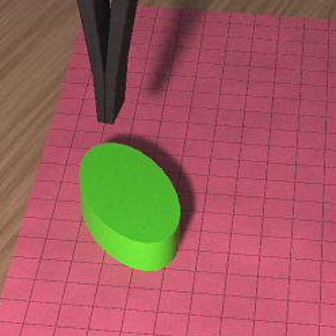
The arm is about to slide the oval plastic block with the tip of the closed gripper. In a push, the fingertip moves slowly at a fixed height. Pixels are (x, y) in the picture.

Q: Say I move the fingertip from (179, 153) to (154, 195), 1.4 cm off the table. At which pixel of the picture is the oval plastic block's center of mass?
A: (129, 204)

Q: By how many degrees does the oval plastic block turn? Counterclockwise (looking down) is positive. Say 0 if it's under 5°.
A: -23
